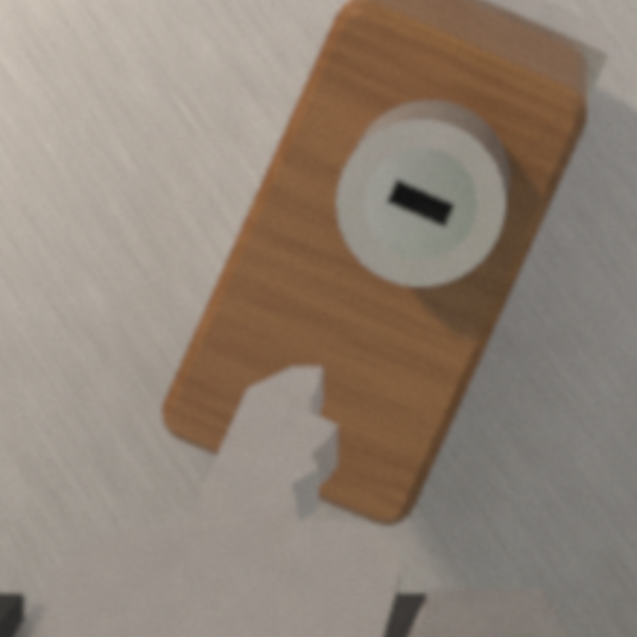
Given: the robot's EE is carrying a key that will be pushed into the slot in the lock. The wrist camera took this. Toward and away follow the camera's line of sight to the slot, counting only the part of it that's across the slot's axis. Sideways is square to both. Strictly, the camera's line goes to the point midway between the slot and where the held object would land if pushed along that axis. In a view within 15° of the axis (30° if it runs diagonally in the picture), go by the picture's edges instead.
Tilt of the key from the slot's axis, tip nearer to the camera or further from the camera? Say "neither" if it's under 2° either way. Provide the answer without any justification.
neither
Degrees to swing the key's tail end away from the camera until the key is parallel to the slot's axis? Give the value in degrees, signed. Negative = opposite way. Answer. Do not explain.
-1
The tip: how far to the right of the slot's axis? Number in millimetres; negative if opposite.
-3.2
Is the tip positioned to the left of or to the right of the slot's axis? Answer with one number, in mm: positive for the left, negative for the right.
3.2
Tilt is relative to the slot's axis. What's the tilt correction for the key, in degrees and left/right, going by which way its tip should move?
2° right
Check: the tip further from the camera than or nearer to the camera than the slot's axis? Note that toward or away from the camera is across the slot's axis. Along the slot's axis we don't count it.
Nearer
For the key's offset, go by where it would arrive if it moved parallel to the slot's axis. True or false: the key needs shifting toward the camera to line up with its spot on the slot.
False
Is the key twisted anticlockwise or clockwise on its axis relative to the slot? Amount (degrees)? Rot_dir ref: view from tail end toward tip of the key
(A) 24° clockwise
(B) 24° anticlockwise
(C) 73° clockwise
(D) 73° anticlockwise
B
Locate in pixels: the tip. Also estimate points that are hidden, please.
(307, 384)
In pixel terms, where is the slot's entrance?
(420, 203)
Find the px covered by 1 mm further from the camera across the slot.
8.6
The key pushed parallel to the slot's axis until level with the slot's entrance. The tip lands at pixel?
(419, 134)
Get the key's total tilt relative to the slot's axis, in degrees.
2
